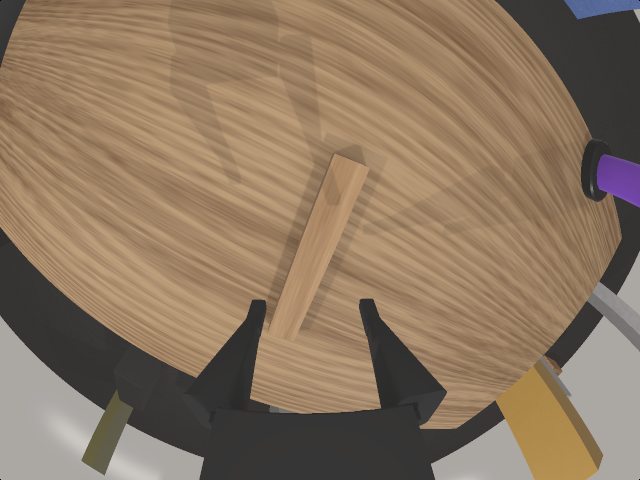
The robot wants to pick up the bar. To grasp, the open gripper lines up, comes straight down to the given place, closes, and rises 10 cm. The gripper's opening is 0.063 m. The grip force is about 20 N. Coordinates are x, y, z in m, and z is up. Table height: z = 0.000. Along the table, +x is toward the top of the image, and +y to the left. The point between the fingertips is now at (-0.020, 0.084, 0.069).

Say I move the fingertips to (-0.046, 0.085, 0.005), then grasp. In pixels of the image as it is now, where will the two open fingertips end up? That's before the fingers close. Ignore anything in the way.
(278, 285) and (344, 284)

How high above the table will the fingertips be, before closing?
0.005 m

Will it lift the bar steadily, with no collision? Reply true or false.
true
